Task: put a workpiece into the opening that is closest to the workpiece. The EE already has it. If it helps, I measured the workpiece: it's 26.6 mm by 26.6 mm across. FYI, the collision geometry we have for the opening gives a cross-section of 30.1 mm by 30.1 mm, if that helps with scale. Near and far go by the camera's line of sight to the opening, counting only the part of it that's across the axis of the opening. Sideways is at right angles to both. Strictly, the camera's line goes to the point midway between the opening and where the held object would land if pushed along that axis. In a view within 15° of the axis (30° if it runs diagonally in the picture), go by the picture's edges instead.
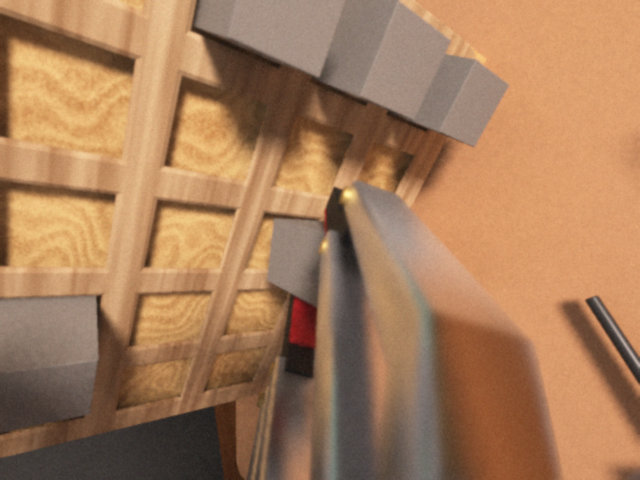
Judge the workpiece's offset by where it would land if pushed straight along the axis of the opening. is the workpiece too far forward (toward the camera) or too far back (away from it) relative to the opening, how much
too far forward, 3 mm
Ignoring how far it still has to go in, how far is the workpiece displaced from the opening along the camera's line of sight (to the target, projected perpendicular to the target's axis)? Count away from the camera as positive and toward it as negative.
-3 mm
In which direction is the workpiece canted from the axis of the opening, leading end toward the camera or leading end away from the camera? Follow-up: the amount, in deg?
10° away
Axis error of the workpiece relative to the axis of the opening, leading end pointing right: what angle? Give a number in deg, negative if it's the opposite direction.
-19
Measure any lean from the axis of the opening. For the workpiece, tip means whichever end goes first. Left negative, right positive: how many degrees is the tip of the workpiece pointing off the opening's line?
-19°
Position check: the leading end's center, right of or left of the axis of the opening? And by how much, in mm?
3 mm right
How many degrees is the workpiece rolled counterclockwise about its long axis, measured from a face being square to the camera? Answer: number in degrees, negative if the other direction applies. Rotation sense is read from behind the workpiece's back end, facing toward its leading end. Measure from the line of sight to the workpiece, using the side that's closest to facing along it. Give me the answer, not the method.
17
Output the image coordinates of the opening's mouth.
[283, 244]
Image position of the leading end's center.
[295, 249]
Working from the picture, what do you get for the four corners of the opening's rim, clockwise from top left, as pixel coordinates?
[265, 213], [320, 220], [299, 270], [245, 270]
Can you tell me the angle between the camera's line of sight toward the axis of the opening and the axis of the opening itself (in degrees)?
43
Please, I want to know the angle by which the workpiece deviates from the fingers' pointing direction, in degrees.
42
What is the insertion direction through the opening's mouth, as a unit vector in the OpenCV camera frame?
[-0.49, -0.52, 0.70]
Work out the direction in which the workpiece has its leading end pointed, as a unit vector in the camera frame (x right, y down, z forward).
[-0.65, -0.19, 0.74]
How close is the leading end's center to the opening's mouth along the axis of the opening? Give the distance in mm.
10 mm
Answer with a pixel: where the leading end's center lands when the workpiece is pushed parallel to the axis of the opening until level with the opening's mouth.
[285, 236]
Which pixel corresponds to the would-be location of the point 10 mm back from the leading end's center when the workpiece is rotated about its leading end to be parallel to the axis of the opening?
[305, 261]
